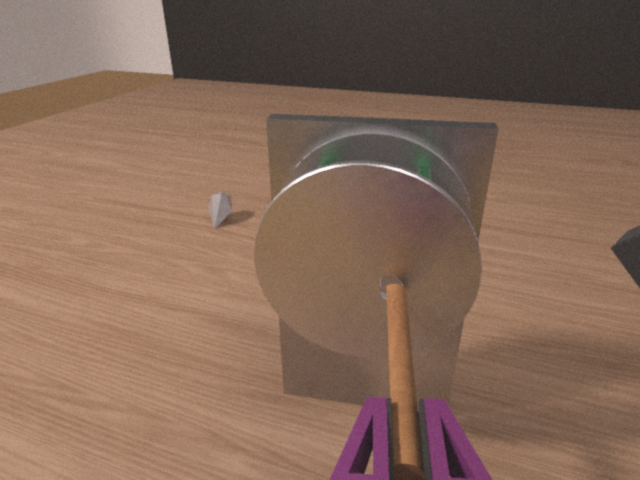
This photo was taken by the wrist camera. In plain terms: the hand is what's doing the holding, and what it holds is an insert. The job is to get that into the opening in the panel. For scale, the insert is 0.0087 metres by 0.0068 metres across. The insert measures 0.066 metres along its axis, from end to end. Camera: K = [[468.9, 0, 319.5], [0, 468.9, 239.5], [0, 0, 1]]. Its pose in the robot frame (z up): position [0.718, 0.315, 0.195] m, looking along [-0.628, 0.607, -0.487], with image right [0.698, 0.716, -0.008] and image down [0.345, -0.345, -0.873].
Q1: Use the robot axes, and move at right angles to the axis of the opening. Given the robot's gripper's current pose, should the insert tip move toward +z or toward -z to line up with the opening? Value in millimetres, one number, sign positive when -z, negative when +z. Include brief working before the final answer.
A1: Move to the right ≈ -1.8 mm, along [0.82, 0.57, -0.02]
Move away from the viewer ≈ -1.0 mm, along [-0.02, -0.01, -1.00]
z: -1.8 × -0.02 + -1.0 × -1.0 = 1.0 mm
So: -1.0
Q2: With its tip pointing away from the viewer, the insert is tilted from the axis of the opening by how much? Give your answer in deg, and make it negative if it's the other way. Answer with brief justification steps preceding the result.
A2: If it were straight, the insert would be seen about 35° from end-on
It's seen about 39° from end-on
Its tail end leans 39 - 35 = 4° away from the viewer, so its tip points toward the viewer
So: -4
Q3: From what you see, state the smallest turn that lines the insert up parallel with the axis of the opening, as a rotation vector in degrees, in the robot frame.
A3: [-3, -2, -6]
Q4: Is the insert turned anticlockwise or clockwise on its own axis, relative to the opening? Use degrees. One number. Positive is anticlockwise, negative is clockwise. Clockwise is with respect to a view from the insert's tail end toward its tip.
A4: +4
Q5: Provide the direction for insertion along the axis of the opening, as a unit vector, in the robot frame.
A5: [-0.57, 0.82, 0.00]
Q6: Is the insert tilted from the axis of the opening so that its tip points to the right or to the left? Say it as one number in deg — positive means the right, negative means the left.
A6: -6
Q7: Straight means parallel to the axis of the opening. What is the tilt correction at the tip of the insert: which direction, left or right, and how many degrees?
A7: Right, 6°
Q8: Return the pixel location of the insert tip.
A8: (393, 293)
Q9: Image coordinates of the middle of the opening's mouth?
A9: (389, 287)
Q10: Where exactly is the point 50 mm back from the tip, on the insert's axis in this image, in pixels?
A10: (401, 416)
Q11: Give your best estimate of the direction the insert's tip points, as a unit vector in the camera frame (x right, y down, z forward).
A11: [0.09, -0.53, 0.84]
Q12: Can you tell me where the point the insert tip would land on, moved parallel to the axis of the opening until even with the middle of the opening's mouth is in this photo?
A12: (394, 290)
